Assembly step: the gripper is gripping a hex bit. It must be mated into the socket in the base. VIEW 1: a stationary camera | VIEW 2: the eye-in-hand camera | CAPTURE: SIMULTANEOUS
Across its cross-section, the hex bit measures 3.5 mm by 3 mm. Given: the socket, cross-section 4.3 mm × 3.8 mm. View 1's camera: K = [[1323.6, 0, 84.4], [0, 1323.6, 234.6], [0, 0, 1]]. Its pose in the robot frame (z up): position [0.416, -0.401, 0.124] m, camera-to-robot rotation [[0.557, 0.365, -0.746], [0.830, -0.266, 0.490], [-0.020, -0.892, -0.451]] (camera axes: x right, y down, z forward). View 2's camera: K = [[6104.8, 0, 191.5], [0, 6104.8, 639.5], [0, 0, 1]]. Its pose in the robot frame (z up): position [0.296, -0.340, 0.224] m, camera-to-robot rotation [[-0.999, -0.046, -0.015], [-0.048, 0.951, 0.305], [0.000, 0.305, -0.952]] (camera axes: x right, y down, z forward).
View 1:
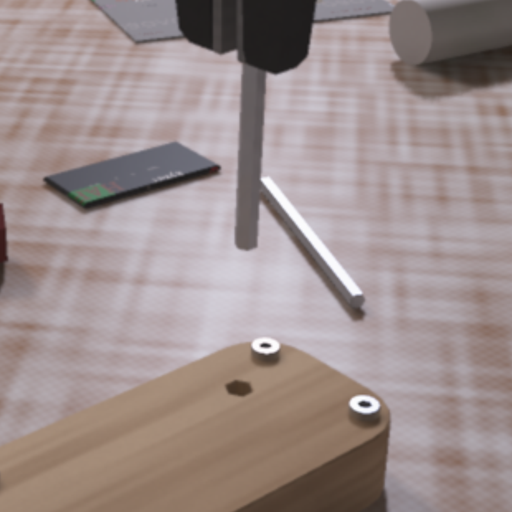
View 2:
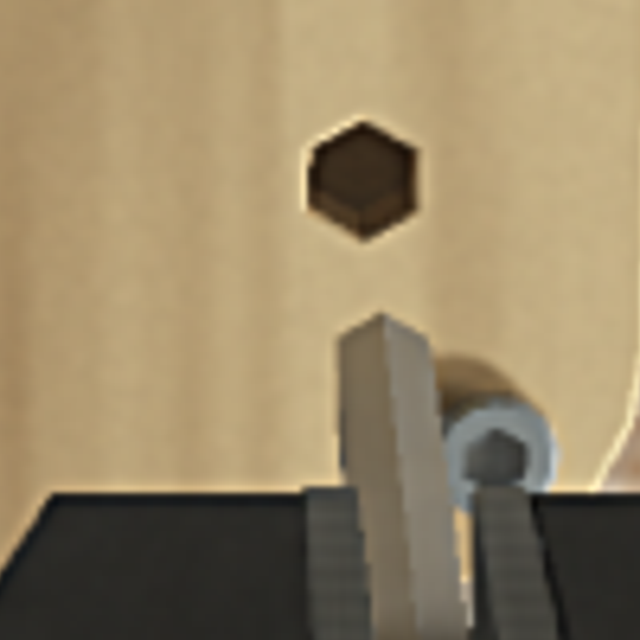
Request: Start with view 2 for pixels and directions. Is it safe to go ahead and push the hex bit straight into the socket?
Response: Yes. It's lined up and straight, so guide it straight in.
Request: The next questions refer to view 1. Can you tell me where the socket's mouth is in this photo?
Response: (239, 388)
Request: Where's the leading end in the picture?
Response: (245, 246)
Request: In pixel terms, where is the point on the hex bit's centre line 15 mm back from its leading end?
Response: (250, 149)
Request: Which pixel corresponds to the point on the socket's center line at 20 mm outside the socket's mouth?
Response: (243, 272)
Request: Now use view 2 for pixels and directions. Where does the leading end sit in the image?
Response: (381, 362)
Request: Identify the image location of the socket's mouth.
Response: (361, 180)
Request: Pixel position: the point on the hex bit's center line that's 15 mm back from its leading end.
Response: (396, 500)
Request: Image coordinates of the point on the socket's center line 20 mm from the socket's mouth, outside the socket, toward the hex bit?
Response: (377, 323)
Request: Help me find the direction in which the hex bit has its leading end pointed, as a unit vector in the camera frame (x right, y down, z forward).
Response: [0.00, -0.31, 0.95]
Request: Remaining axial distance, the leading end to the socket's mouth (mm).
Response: 24.1 mm
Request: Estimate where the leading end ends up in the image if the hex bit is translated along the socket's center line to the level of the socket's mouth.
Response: (361, 185)
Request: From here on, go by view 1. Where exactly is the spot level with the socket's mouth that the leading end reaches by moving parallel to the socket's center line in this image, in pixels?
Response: (240, 387)
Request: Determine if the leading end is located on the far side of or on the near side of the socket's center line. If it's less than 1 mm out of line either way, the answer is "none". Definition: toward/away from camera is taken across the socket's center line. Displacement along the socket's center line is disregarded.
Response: none
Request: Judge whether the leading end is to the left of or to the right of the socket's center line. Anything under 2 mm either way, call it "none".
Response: none
